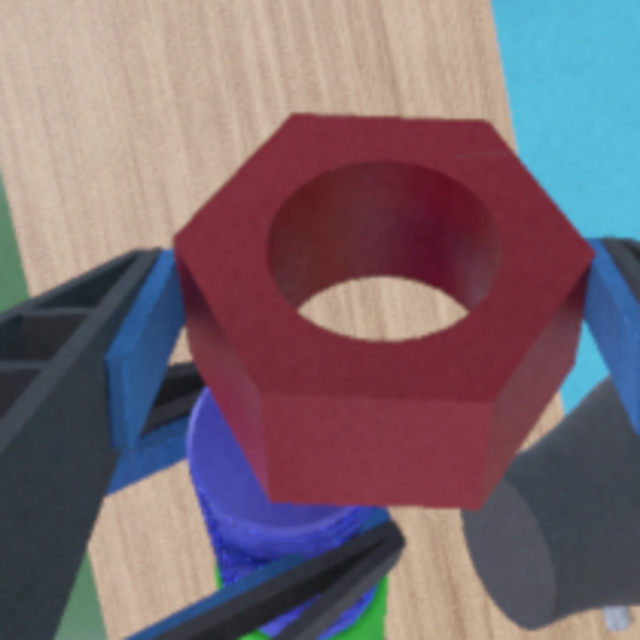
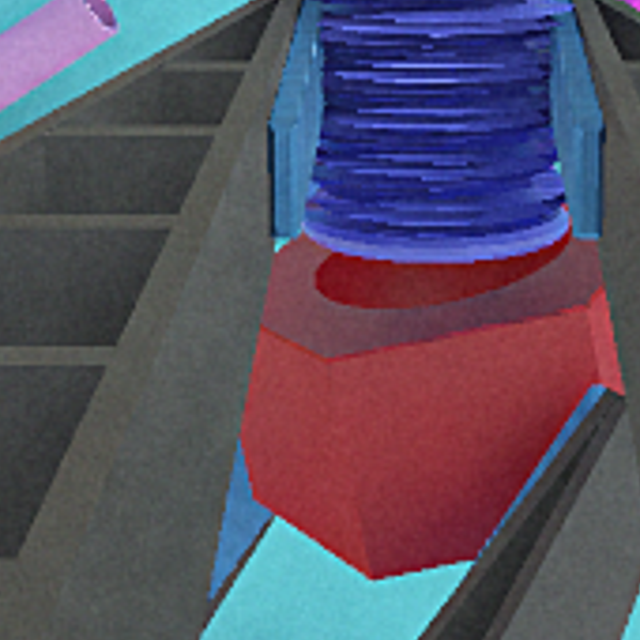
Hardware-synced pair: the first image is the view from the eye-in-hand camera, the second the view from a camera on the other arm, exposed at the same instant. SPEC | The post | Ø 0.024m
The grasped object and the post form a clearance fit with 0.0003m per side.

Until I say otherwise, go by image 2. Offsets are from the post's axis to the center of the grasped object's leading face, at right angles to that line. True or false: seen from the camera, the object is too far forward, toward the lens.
False
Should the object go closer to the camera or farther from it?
Closer
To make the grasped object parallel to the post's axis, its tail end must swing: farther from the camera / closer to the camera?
Closer
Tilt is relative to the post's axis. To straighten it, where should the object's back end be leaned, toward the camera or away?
It should be leaned toward the camera.
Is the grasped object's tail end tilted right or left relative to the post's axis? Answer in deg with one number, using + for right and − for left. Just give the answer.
11
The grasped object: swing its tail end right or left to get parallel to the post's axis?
Left
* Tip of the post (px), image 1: (286, 435)
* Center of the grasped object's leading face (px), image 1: (381, 360)
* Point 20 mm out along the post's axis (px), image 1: (278, 367)
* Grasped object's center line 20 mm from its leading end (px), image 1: (383, 247)
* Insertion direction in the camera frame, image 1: [-0.03, 0.48, 0.87]
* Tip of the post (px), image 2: (435, 229)
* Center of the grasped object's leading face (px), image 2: (442, 253)
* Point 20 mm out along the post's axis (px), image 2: (434, 455)
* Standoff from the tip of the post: 5.4 mm
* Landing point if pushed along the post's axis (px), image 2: (442, 196)
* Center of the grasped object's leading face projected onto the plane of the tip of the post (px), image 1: (381, 378)
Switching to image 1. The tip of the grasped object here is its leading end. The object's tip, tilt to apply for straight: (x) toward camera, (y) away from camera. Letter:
y
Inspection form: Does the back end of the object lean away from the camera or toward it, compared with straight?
The back end leans 12° away from the camera.
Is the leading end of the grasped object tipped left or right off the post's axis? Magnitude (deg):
0 degrees
